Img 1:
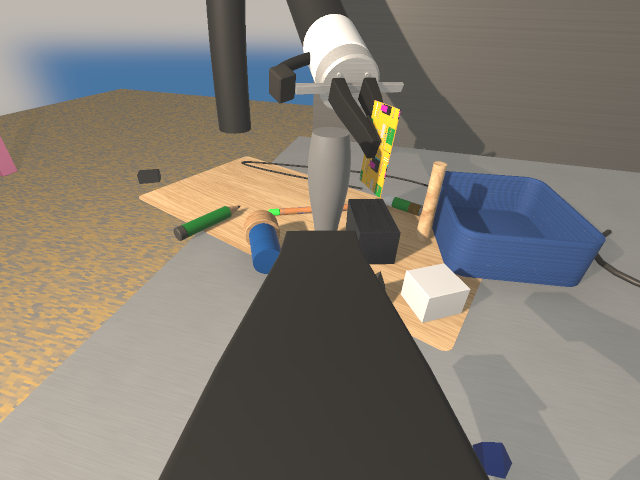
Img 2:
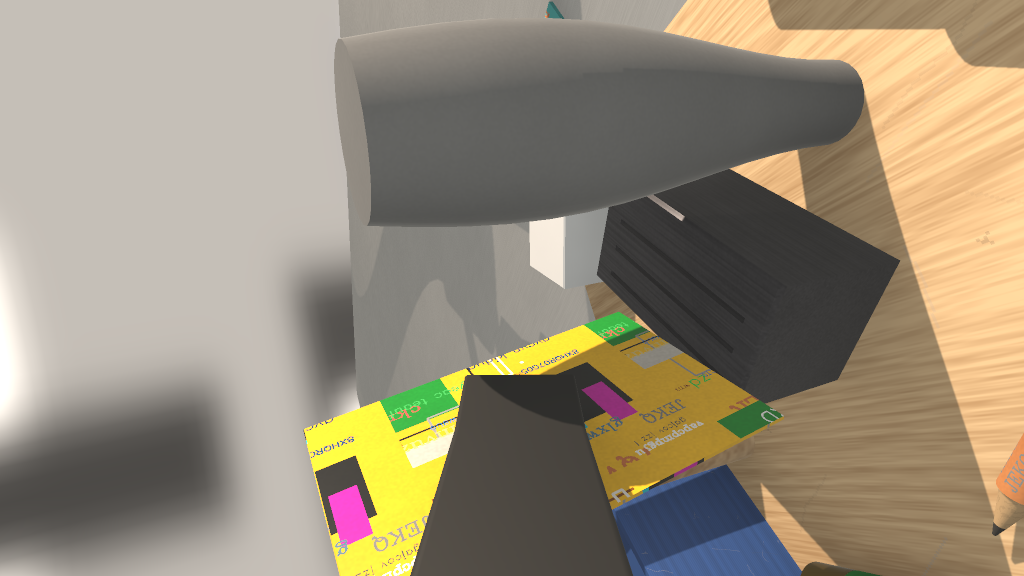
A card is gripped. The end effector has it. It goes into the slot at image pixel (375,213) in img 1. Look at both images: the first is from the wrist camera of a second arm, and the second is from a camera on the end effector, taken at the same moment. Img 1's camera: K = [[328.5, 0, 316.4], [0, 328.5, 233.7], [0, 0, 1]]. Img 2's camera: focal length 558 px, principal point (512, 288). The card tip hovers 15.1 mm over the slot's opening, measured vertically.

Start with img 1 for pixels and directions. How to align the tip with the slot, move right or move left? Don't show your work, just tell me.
Right
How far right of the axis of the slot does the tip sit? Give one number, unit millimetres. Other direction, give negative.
-10
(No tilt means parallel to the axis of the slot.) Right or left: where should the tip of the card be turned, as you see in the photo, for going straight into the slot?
right
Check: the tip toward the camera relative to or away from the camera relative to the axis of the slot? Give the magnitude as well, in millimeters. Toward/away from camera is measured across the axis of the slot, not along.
Away, 26 mm
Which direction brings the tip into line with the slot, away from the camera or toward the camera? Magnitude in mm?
Toward, 26 mm
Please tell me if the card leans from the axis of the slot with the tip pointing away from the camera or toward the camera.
Toward
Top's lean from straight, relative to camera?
6° away from the camera.
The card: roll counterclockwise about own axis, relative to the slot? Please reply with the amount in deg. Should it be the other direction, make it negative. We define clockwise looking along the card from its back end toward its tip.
11
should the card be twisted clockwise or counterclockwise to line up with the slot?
clockwise
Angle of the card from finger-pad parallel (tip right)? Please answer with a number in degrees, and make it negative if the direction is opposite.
-6
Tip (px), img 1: (369, 188)
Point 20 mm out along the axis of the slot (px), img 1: (378, 195)
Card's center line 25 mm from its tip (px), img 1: (373, 166)
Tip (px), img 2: (688, 356)
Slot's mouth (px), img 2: (666, 292)
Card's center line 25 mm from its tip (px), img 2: (601, 393)
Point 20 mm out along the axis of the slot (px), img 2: (607, 305)
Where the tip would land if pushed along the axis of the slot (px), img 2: (736, 343)
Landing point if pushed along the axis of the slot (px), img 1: (367, 200)
